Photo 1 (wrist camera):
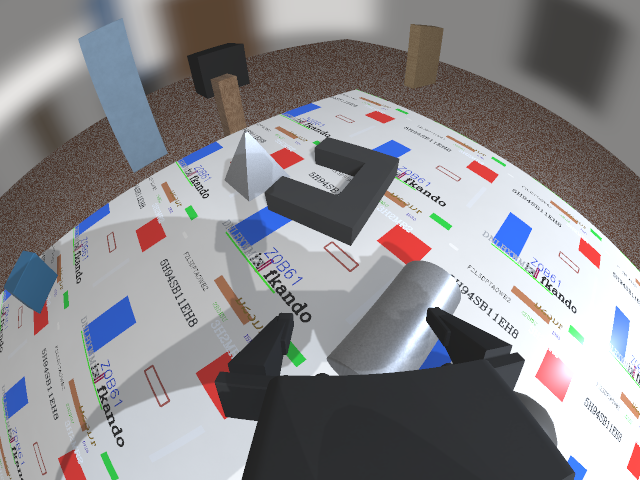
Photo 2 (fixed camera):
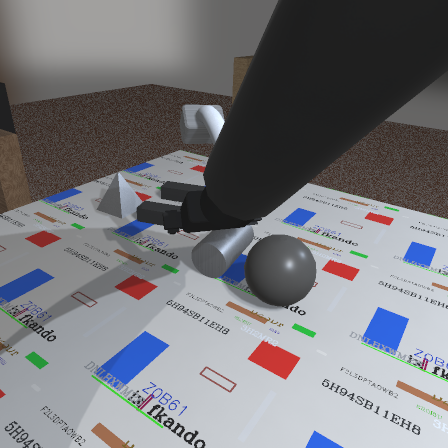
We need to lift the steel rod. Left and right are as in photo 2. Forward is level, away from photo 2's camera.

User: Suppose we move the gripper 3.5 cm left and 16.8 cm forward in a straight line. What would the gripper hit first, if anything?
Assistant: Nothing
